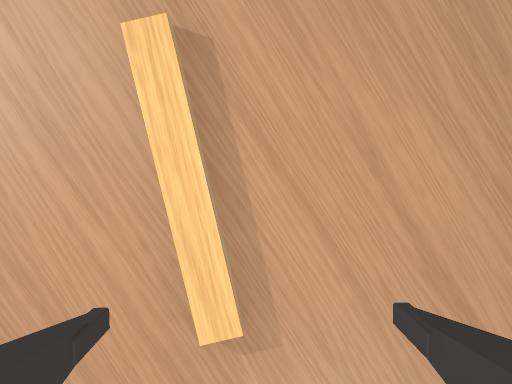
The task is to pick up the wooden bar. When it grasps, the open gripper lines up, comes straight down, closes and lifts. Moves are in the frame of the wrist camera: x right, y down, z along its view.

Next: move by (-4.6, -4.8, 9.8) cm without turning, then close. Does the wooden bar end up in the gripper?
Yes

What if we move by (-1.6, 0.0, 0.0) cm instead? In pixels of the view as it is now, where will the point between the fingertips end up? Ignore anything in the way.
(205, 315)

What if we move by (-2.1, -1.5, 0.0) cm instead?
(189, 270)

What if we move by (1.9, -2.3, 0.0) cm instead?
(307, 249)
